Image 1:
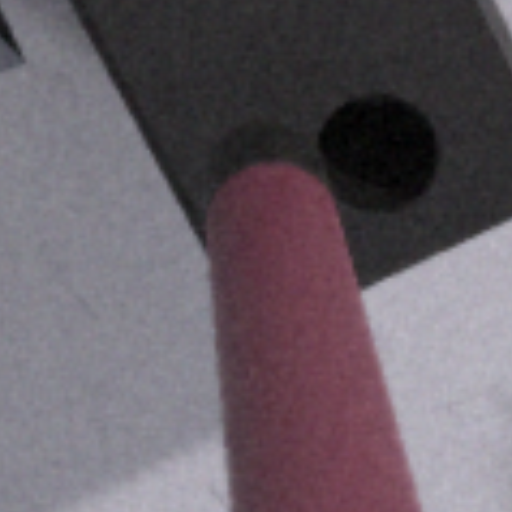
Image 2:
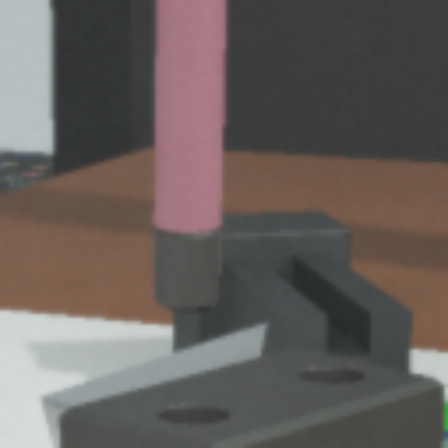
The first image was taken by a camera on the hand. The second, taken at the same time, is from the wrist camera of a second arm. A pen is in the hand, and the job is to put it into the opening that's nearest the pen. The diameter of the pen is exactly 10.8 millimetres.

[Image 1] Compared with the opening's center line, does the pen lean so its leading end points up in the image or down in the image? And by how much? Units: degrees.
Up, 1°
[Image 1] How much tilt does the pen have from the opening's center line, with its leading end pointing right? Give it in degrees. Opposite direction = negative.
-5
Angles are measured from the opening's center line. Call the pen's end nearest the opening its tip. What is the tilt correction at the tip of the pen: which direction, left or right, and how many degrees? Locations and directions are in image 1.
Right, 5°
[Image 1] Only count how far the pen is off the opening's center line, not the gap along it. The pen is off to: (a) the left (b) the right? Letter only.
a
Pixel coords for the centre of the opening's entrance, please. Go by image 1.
(375, 155)
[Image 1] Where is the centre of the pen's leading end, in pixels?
(262, 177)
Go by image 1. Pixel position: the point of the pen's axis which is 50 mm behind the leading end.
(304, 401)
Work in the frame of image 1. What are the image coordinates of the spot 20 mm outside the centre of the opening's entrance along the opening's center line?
(378, 216)
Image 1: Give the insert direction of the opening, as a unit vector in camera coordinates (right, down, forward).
[-0.01, -0.20, 0.98]
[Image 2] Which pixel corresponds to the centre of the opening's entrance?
(193, 414)
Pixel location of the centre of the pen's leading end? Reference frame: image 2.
(186, 303)
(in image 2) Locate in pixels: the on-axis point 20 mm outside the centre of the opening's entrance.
(194, 292)
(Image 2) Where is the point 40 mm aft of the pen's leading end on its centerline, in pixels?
(190, 61)
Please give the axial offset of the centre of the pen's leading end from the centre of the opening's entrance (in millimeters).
16.0 mm
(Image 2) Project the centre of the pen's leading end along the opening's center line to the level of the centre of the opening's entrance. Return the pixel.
(185, 397)
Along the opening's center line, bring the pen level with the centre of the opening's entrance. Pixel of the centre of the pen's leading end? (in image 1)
(269, 131)
